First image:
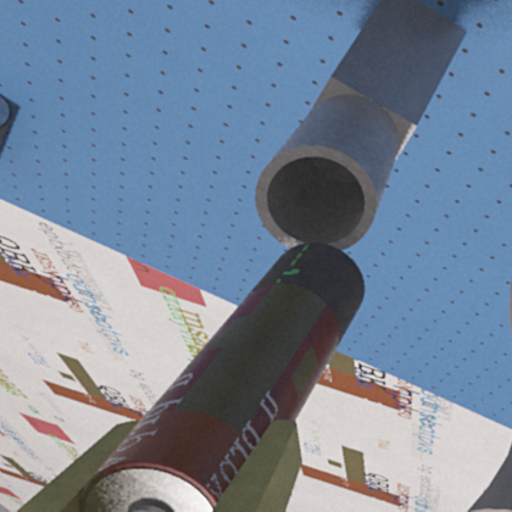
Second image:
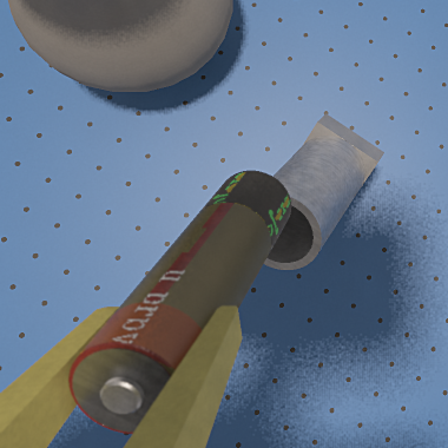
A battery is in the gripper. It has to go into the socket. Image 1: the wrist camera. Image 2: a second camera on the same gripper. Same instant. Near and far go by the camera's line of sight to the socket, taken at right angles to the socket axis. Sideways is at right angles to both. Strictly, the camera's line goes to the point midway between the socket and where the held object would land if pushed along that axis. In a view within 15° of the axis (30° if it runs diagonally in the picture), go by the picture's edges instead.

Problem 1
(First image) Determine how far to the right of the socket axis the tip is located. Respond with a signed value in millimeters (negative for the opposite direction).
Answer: 6.0
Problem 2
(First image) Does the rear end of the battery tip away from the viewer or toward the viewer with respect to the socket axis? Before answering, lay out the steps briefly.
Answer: If it were straight, the battery would be seen about 29° from end-on
It's seen about 33° from end-on
Its rear end leans 33 - 29 = 4° away from the viewer, so its tip points toward the viewer
Final answer: Away
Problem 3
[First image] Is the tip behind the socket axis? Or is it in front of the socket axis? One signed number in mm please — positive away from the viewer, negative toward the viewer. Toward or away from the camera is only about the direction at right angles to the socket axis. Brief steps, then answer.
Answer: The first image: tip at (319,283), socket at (316,201)
The second image: tip at (255,202), socket at (279,232)
Let g be the gap along the axis, d the offset away from the first image's camera, and s the offset to the right in the first image
s ≈ 6.0 mm
In the first image it looks 10.9 mm out along the axis: 0.41 g + 0.91 d - 0.05 s = 10.9
In the second image it looks -1.9 mm out along the axis: 0.62 g - 0.77 d + 0.12 s = -1.9
Solving: g = 7.1 mm, d = 9.1 mm
Final answer: 9.1
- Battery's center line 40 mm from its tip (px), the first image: (199,455)
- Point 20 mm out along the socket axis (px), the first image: (285,255)
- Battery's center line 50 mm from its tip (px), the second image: (125,391)
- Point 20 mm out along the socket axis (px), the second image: (235,288)
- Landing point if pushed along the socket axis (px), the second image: (271,186)
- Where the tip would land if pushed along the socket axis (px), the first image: (328,263)
